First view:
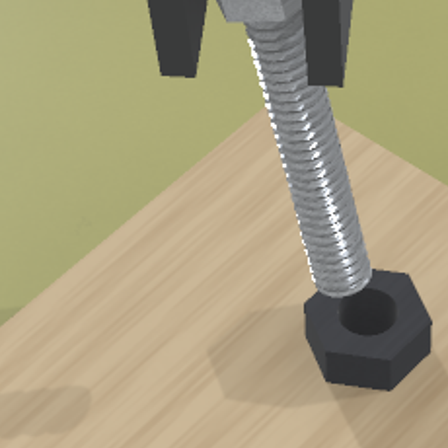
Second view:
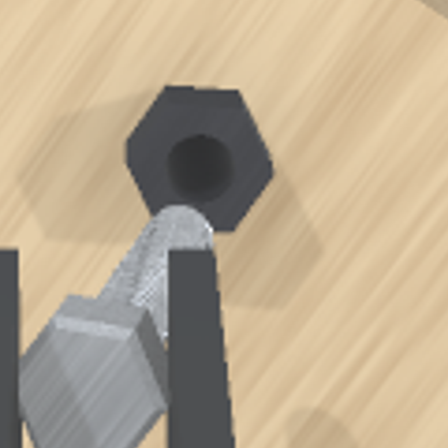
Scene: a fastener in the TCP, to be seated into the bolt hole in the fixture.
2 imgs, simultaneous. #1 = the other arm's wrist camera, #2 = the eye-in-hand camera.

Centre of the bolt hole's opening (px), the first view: (367, 311)
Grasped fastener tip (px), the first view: (343, 278)
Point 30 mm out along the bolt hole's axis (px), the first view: (368, 108)
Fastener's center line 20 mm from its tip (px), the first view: (302, 121)
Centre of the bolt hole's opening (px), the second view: (200, 169)
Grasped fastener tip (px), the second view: (179, 238)
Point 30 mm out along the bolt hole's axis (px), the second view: (222, 311)
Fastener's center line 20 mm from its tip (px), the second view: (138, 305)
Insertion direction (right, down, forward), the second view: [0.00, -0.12, 0.99]
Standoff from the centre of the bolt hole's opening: 8.7 mm
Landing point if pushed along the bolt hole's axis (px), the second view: (175, 200)
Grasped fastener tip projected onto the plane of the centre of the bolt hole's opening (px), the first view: (343, 332)
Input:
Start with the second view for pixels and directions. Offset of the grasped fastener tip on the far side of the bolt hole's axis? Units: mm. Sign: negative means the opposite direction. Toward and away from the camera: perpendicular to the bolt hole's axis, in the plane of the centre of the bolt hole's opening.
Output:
2.6
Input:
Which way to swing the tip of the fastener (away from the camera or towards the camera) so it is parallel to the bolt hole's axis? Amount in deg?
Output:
9° towards
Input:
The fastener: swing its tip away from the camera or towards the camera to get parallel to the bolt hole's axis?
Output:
Towards
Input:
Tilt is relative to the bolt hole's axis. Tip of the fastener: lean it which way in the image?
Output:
Left
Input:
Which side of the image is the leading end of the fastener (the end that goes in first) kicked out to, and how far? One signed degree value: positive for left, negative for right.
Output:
-10°
